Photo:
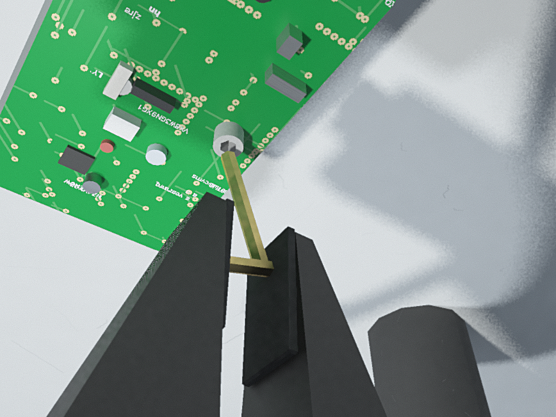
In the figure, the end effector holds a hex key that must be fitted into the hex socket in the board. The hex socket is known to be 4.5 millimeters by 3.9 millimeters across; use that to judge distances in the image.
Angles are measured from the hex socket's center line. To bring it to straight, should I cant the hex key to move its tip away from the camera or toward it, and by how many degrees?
Tip away from the camera, 7°
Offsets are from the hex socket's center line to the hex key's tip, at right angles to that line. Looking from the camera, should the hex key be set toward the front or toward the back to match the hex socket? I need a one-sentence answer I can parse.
It should be set toward the front.
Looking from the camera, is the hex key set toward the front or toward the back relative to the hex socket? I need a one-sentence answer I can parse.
It is set toward the back.
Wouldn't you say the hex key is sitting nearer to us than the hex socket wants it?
No
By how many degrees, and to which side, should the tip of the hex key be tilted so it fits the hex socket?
16° to the right
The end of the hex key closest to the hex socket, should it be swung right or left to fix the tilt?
It should be swung right.
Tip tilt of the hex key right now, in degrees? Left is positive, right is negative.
+16°
